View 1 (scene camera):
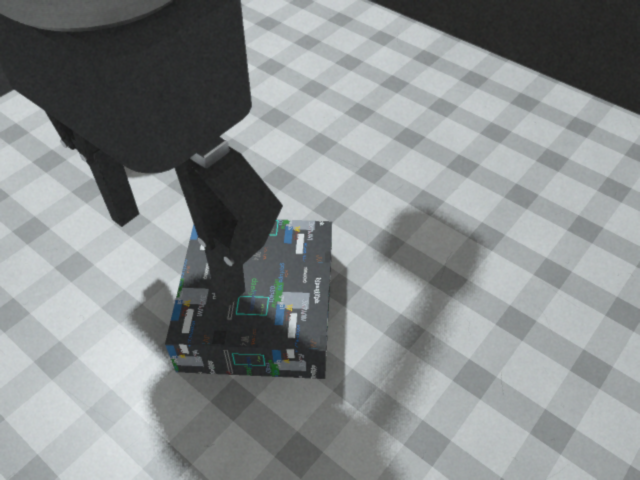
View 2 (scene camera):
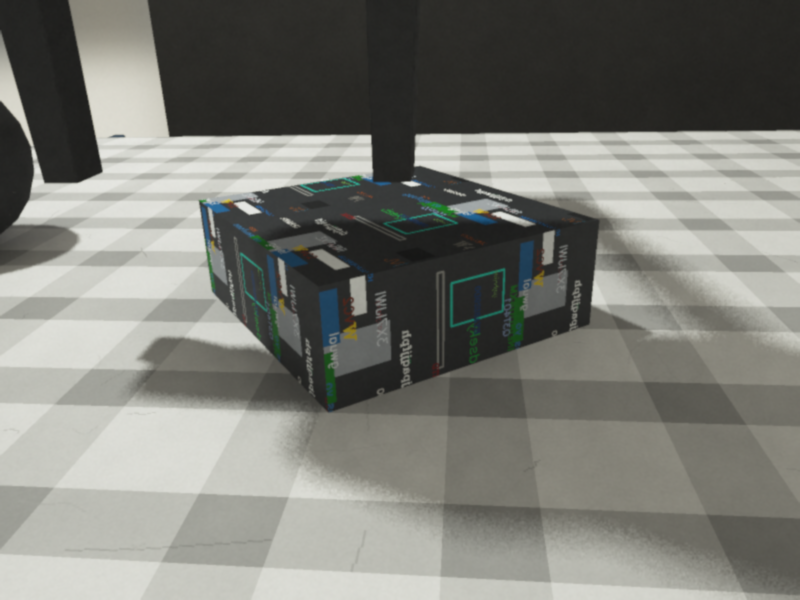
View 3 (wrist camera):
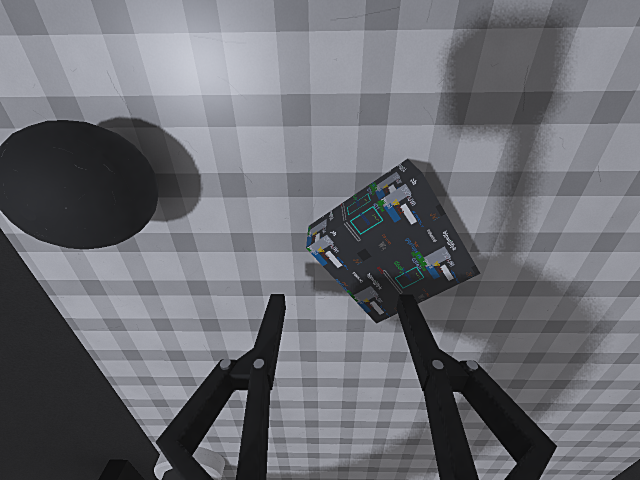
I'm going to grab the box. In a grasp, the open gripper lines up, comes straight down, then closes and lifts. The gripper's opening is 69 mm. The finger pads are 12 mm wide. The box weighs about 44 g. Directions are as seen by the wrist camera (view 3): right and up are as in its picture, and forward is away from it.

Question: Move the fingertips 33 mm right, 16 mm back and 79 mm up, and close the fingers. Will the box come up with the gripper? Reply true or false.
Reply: false

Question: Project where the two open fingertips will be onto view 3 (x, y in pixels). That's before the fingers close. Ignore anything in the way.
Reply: (340, 167) and (465, 166)

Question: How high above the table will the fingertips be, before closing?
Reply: 15 mm
